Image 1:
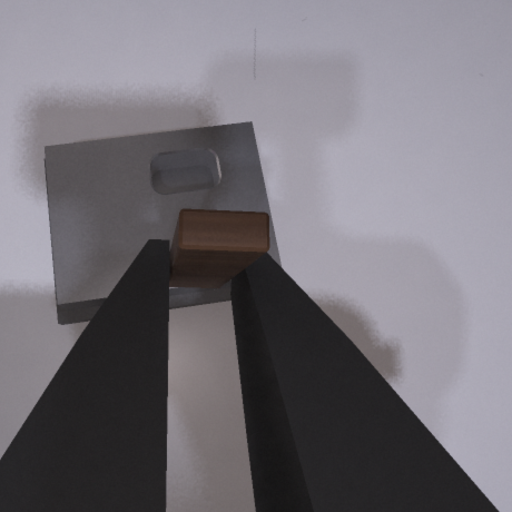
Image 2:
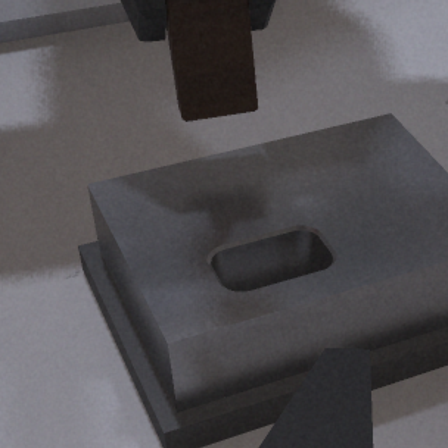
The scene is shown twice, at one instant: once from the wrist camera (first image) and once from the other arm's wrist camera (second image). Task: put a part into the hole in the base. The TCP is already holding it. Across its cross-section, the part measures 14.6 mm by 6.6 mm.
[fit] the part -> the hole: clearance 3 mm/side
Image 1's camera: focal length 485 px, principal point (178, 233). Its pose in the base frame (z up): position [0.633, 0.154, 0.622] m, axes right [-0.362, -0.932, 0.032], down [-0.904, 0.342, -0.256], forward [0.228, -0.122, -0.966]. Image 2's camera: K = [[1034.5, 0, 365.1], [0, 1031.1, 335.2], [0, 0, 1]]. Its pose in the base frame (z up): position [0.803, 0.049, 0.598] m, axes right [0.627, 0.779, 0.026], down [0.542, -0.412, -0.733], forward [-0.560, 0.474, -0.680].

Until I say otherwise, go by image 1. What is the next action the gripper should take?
Swing the part's tail end 2° to the left, pivoting on its tip. Twist it 10° anticlockwise, as seen from its tail end. Move the part 8.0 mm to the left and 33.1 mm further from the camera. Then slide it straight in.
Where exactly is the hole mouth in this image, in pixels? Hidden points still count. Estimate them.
(184, 170)
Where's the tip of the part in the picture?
(193, 275)
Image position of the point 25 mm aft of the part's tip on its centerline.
(204, 259)
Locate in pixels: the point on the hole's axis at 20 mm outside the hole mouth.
(188, 141)
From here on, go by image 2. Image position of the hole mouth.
(272, 257)
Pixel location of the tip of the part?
(218, 109)
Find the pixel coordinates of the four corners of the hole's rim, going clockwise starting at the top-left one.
(204, 252), (311, 223), (340, 262), (229, 294)
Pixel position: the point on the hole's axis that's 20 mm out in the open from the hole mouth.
(267, 161)
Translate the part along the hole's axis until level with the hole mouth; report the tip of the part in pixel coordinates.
(222, 155)
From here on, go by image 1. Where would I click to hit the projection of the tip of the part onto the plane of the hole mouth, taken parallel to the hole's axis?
(191, 281)
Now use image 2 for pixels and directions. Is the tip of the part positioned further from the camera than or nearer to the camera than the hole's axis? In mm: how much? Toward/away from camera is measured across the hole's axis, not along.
Further, 33.1 mm
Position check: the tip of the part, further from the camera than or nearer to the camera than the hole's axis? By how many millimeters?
Further, 33.1 mm
